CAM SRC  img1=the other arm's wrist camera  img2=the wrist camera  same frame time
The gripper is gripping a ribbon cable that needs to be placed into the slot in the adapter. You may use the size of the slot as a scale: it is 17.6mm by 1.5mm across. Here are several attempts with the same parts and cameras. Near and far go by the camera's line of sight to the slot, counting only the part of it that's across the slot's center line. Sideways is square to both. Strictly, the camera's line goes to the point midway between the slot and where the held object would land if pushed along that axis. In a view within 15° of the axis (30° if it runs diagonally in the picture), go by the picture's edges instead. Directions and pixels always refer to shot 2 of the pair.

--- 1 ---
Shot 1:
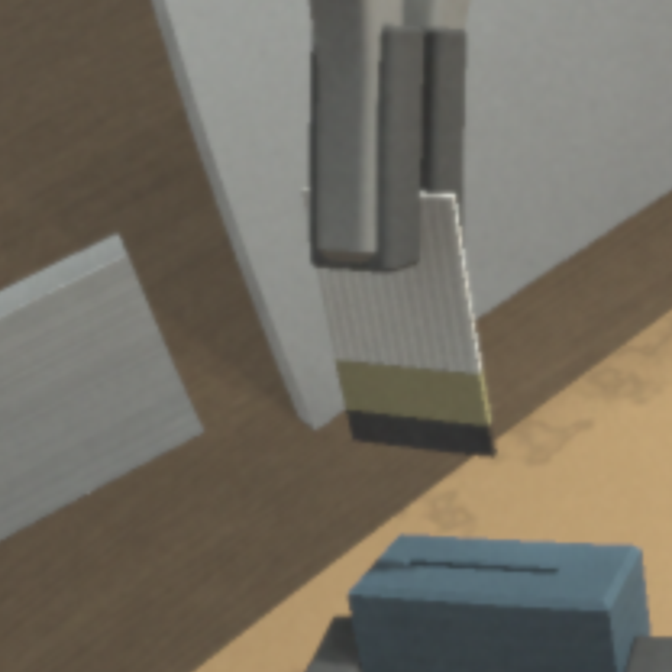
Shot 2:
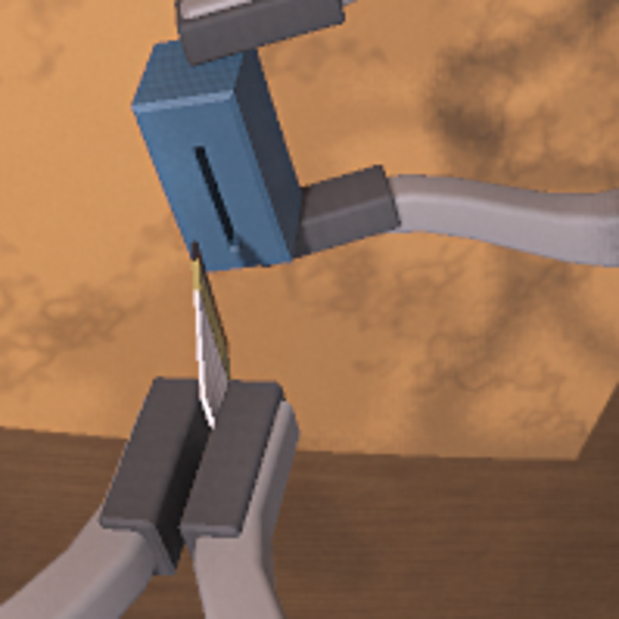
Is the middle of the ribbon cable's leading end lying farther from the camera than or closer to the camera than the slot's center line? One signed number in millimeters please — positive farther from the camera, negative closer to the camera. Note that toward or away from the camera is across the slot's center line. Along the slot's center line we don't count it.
4.4
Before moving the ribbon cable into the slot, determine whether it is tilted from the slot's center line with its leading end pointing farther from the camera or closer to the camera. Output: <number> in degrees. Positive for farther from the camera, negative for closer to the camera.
7.5
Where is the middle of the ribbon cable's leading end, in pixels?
(209, 293)
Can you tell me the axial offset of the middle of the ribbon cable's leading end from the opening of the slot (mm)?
13.4 mm

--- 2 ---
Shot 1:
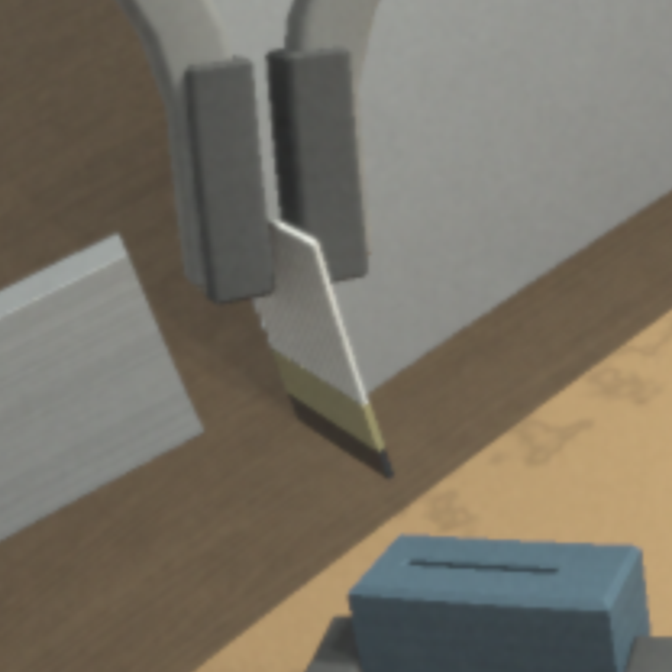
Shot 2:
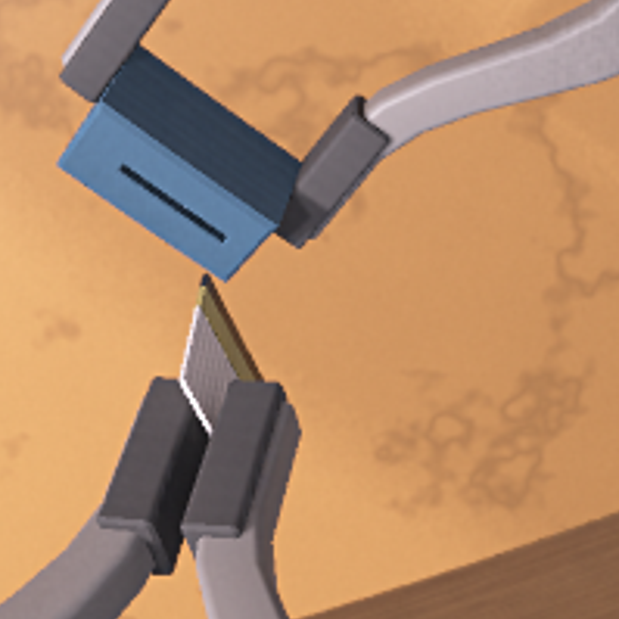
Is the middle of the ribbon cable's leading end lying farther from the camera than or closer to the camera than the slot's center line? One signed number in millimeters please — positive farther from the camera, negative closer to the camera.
3.8
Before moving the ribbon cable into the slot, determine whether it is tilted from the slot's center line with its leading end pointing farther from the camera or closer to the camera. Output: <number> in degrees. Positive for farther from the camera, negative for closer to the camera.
20.1
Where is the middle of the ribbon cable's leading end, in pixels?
(233, 328)
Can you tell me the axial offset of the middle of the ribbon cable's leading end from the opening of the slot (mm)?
13.0 mm
